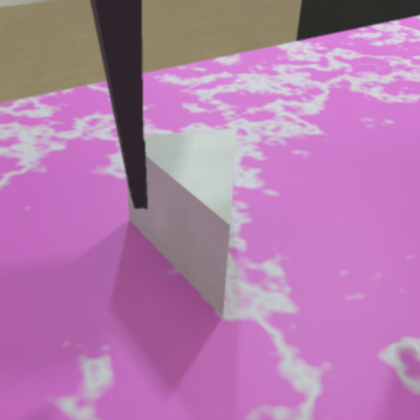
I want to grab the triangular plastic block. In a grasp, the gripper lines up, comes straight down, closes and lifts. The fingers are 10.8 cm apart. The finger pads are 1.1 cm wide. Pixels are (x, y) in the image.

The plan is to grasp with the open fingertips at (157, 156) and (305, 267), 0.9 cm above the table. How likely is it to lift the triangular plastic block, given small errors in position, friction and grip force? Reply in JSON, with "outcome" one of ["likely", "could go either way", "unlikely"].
{"outcome": "could go either way"}
